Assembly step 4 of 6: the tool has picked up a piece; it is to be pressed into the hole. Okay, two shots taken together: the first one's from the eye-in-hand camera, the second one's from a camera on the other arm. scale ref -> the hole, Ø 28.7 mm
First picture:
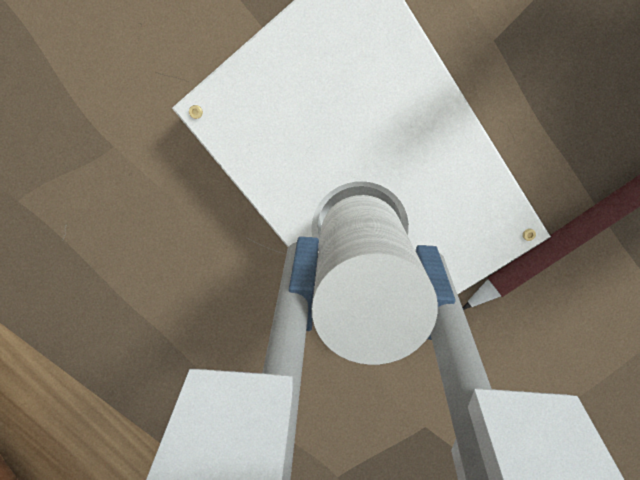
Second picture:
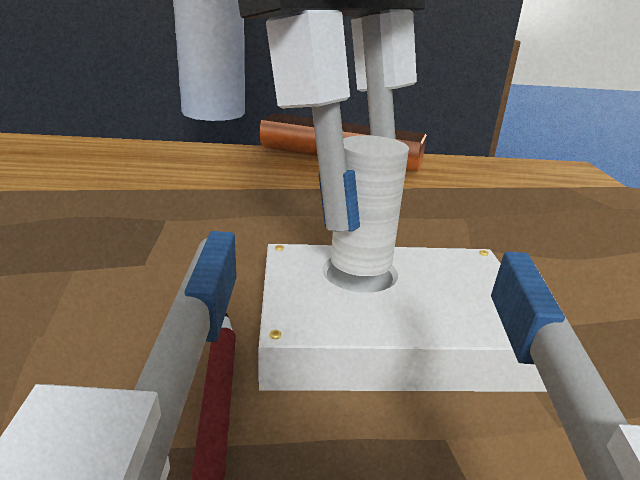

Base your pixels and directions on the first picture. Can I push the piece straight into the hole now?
Yes. It's lined up and straight, so slide it straight in.
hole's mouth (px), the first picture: (359, 229)
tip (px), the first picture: (360, 234)
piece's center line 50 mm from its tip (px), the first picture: (374, 311)
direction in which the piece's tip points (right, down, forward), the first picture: [0.02, -0.33, 0.94]
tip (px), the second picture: (361, 259)
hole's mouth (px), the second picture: (360, 271)
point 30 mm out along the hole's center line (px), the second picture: (367, 207)
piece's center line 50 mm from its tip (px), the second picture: (374, 145)
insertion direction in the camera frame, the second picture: [-0.06, 0.88, 0.46]
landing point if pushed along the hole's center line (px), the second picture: (360, 271)
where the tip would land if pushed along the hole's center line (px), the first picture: (359, 229)
